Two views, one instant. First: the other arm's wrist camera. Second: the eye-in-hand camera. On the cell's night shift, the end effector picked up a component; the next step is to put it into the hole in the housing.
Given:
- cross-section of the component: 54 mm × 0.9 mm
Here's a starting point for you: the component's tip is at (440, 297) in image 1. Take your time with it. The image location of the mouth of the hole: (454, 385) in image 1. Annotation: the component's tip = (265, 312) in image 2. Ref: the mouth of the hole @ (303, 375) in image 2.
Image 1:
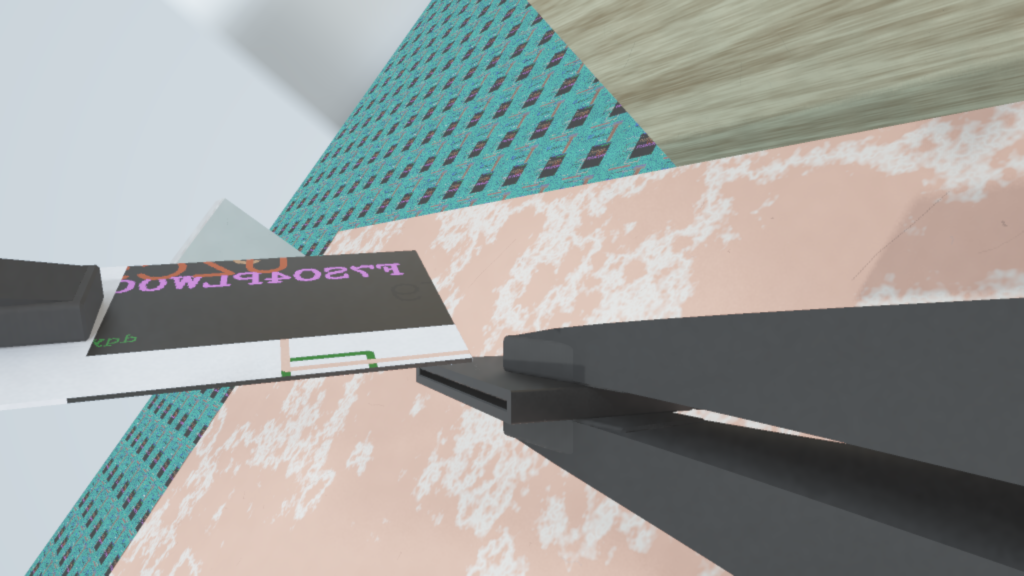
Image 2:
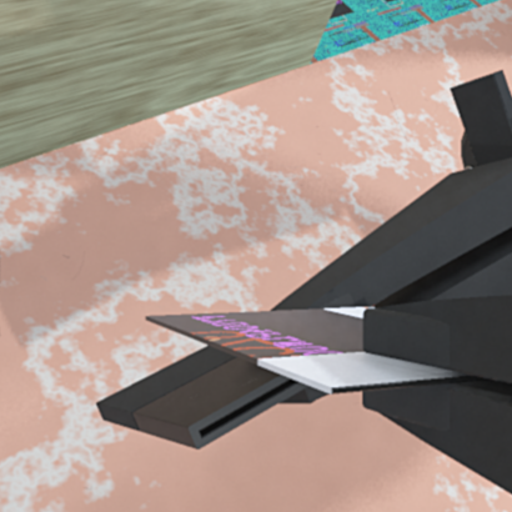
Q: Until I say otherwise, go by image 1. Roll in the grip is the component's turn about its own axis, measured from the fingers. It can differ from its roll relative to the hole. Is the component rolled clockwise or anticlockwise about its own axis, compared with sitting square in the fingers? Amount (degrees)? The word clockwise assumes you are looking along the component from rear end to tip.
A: 0 deg
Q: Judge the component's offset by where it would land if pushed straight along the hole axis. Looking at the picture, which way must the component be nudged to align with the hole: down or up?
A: Down
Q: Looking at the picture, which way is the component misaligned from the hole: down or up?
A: Up
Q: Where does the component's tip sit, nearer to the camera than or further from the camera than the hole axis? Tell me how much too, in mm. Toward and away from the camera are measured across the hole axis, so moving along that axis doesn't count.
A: further, 2.4 mm
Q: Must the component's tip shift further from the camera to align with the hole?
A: no
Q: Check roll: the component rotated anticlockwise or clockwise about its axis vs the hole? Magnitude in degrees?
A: clockwise, 22 deg
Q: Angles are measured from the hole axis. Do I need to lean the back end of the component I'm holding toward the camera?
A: Yes.
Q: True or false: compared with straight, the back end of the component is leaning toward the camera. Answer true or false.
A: false
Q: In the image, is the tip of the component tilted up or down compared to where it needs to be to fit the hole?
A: up
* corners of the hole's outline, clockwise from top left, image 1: (419, 368), (504, 400), (504, 409), (419, 374)
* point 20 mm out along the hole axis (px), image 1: (353, 391)
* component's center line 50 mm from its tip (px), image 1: (171, 317)
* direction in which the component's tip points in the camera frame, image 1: [0.95, -0.07, 0.29]
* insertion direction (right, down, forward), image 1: [0.92, 0.00, 0.38]
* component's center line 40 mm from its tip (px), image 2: (349, 335)
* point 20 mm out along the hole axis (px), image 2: (349, 380)
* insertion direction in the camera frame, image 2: [-0.56, 0.08, 0.82]
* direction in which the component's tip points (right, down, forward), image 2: [-0.51, -0.02, 0.86]
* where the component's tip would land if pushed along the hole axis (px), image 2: (261, 312)
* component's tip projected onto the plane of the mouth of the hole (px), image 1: (449, 297)
